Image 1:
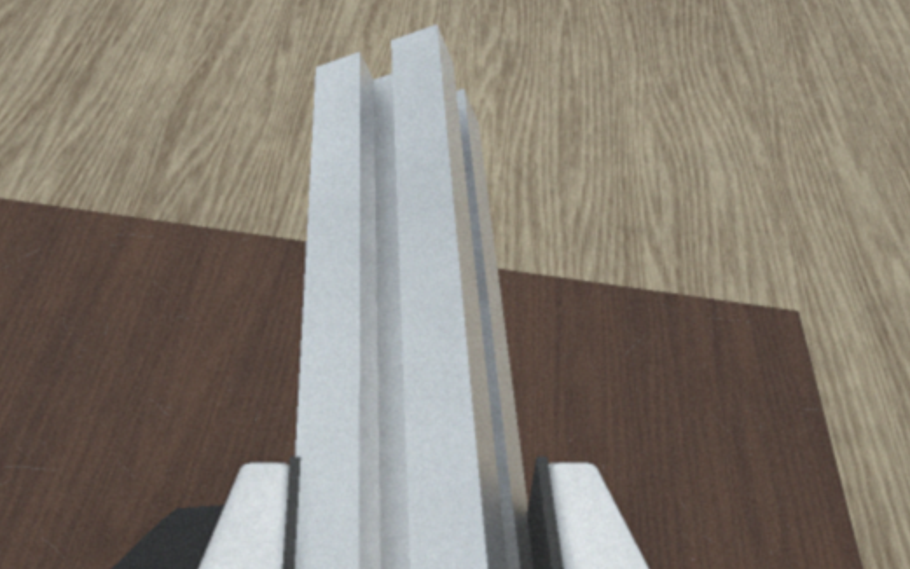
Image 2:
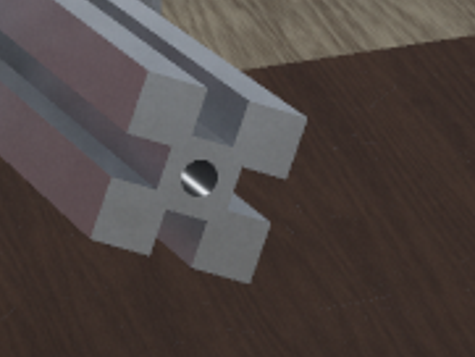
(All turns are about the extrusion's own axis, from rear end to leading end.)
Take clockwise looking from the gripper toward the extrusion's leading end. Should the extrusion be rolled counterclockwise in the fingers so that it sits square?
No
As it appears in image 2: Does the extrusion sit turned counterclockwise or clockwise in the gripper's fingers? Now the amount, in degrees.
Clockwise, 22°
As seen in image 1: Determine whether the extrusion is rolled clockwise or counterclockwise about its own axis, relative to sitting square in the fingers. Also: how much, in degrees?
Counterclockwise, 22°
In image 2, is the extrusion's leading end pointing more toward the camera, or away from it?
Toward
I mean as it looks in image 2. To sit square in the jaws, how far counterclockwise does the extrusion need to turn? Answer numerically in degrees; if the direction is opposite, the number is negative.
22
